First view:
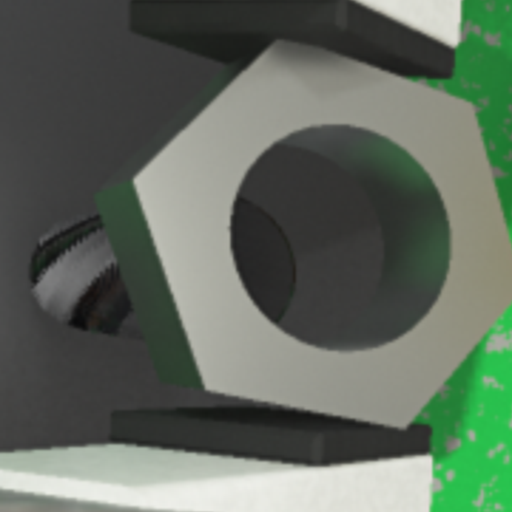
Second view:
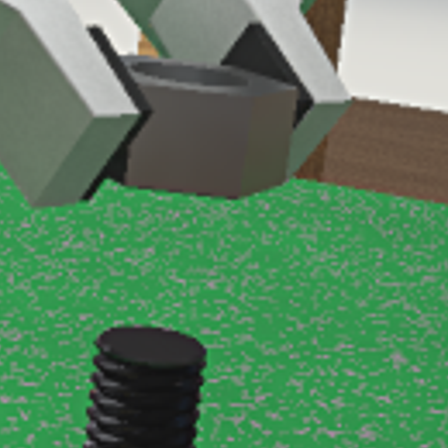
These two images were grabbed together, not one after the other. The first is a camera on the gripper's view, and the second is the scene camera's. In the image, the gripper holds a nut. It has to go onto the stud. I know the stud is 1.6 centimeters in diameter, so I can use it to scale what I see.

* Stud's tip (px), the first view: (217, 271)
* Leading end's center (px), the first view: (286, 247)
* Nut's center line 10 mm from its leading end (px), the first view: (329, 241)
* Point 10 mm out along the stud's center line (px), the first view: (248, 270)
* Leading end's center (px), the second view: (176, 173)
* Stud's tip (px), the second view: (151, 342)
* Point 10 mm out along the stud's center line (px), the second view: (159, 272)
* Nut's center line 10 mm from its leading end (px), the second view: (186, 100)
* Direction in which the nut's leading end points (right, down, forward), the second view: [-0.13, 0.96, 0.24]
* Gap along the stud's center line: 23.6 mm
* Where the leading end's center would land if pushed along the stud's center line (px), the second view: (156, 338)
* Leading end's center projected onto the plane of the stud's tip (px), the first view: (208, 251)
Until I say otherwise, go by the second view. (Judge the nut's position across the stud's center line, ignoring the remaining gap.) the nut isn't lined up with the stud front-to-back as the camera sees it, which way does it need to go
forward, toward the camera
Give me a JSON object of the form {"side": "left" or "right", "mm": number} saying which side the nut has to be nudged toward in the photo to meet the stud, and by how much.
{"side": "left", "mm": 0.6}
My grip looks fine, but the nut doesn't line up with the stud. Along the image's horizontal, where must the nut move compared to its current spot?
To the left of it.
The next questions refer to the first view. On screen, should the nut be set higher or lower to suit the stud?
lower
